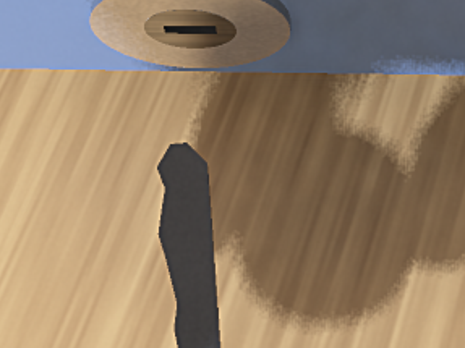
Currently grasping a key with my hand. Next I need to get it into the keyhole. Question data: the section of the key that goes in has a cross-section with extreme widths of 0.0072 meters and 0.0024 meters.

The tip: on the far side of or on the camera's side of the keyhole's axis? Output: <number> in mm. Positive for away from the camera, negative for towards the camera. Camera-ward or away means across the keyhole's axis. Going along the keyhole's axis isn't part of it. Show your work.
Tip at (179, 146), keyhole at (190, 29)
Gap along the axis ≈ 17.5 mm
Pushed straight in, it lands at (187, 27)
Its miss has a component of 1.6 px towards the camera
Scale that way ≈ 2.92 px/mm
Offset = 1.6 / 2.92 = 0.5 mm
Answer: -0.5
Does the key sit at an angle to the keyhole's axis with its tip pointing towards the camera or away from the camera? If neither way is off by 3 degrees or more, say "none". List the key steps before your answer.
If it were straight, the key would be seen about 72° from end-on
It's seen about 71° from end-on
Its rear end leans 72 - 71 = 1° towards the camera, so its tip points away from the camera
Answer: none
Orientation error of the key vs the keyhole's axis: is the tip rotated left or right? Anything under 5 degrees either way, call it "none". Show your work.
Tip at (179, 146)
20 mm back along its center line: (188, 299)
If it were straight, that would be at (168, 299)
The difference has a component of 20.0 px right
At about 8.01 px/mm, that's 20.0 / 8.01 = 2.5 mm
Its rear end leans asin(2.5 / 20) = 7° that way, so its tip points left
Answer: left
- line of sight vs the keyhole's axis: 66 degrees
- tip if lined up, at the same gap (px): (182, 147)
